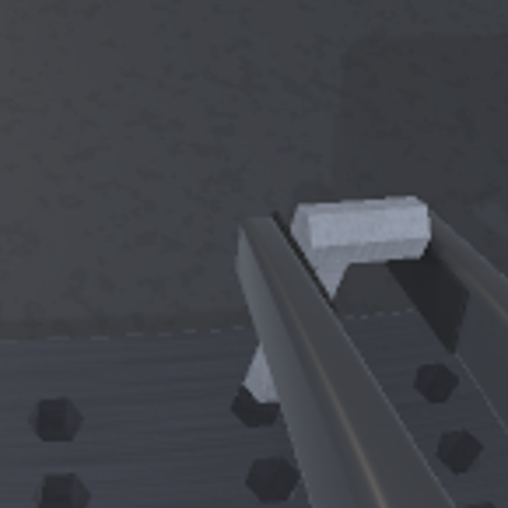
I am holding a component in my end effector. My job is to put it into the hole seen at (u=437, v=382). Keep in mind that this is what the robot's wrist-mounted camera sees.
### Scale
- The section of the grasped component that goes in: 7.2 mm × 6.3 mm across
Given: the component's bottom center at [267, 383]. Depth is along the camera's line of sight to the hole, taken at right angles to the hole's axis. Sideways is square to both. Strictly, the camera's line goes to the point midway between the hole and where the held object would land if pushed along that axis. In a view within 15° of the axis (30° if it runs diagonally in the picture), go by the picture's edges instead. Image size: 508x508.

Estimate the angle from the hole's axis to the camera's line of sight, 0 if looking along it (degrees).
39.1
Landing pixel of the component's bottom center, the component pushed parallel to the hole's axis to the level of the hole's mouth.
[265, 389]
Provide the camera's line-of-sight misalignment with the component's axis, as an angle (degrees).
34.6
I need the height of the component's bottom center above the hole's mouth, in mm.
1.4
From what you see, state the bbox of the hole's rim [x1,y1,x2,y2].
[414, 362, 459, 403]
